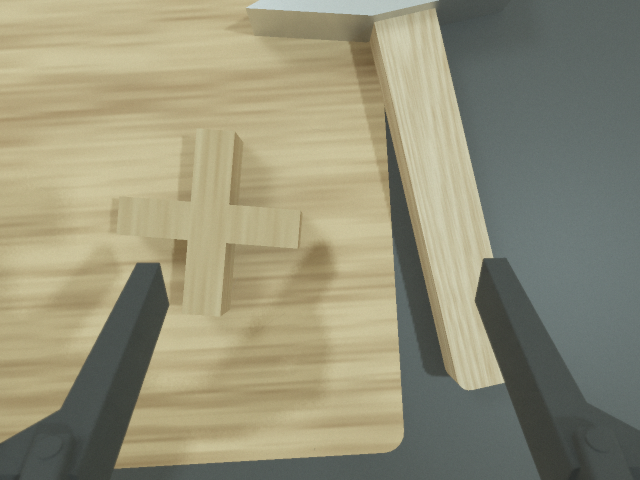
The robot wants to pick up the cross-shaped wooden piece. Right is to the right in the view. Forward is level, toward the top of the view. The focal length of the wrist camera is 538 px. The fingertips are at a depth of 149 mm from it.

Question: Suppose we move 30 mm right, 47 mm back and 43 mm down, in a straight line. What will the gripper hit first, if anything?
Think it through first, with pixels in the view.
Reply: Path of the gripper's tip: [321, 282] to [405, 405]
Height above the table: 95 mm to 53 mm
Nothing is in the way.
Answer: Nothing

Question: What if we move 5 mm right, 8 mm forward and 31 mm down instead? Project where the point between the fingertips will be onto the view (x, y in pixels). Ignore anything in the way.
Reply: [336, 250]

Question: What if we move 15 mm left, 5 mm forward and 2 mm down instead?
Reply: [270, 262]

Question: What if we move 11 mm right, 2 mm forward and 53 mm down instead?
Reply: [349, 266]

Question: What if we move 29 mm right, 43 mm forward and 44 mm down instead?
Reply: [402, 155]
